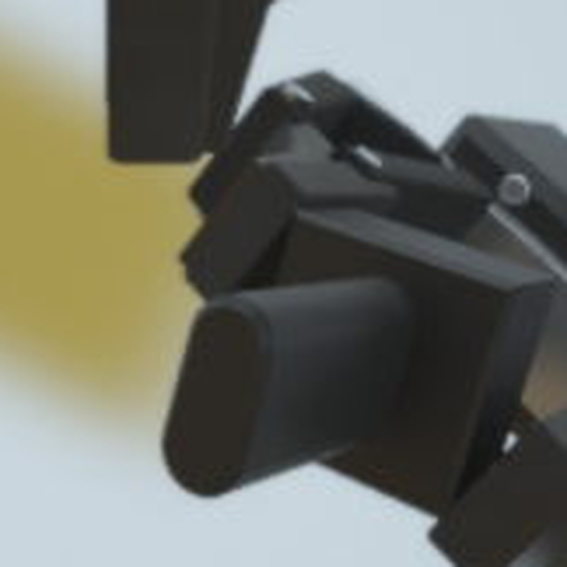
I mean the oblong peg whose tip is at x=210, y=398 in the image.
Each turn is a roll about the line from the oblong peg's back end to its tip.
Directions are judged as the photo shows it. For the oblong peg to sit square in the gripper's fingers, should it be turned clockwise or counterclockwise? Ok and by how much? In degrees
Clockwise, 24°
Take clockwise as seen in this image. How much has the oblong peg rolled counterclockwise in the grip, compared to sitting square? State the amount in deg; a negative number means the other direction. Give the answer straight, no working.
24
